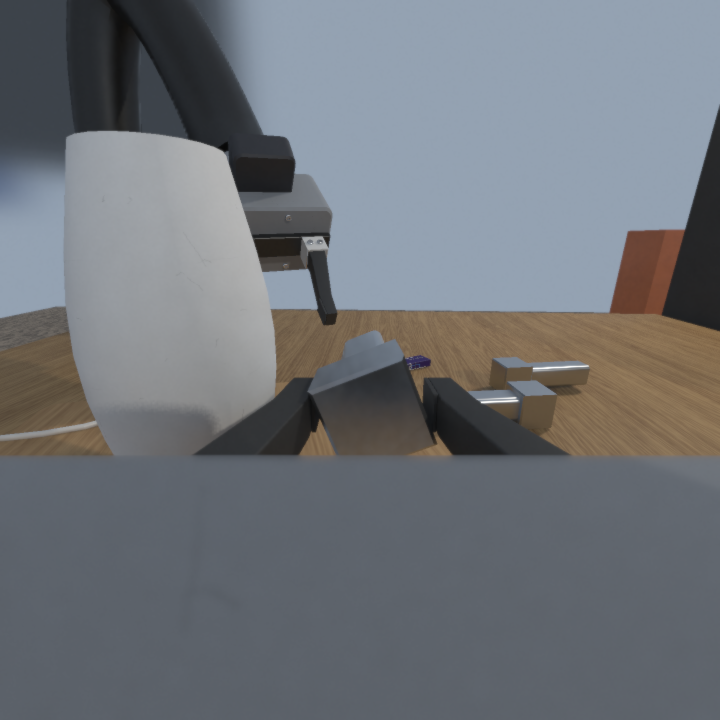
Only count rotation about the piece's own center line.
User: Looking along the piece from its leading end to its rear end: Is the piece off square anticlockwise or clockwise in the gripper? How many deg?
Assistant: 22° clockwise
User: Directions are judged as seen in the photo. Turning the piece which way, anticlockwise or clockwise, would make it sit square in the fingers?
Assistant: clockwise
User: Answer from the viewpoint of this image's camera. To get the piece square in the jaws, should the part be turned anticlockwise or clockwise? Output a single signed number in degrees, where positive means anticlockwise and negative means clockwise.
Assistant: -22
